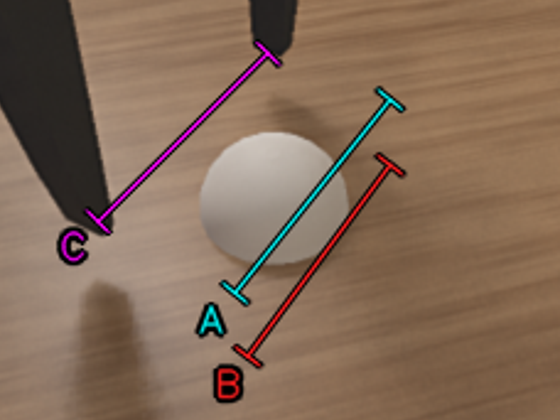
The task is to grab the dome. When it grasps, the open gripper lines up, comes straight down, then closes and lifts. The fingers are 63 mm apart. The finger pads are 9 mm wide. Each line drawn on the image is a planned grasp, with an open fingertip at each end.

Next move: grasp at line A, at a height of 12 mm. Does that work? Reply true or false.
false
